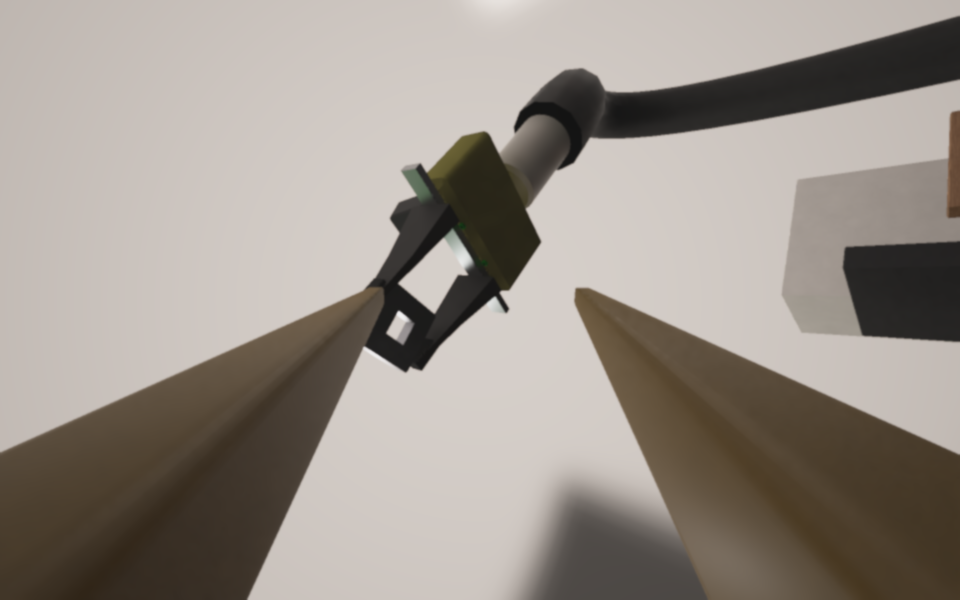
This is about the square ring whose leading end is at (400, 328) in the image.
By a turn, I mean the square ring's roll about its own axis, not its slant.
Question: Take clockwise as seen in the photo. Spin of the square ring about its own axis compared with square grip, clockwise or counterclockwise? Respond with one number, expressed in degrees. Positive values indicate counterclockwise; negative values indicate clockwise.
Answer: 12

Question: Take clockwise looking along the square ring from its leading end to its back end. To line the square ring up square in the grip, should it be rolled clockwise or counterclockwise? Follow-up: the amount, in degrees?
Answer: clockwise, 12°

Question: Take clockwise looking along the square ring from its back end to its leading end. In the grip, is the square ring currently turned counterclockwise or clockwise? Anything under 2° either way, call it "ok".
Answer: clockwise
